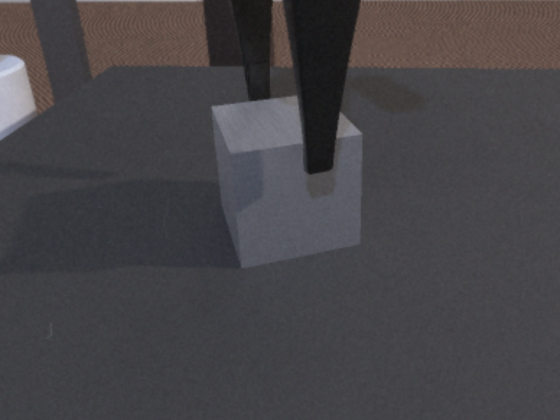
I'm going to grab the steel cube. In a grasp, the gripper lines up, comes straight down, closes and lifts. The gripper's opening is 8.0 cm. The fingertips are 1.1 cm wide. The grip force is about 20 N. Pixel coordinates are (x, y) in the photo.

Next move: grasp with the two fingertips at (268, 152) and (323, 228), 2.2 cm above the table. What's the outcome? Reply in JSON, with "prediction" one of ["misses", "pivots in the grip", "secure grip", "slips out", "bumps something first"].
{"prediction": "secure grip"}
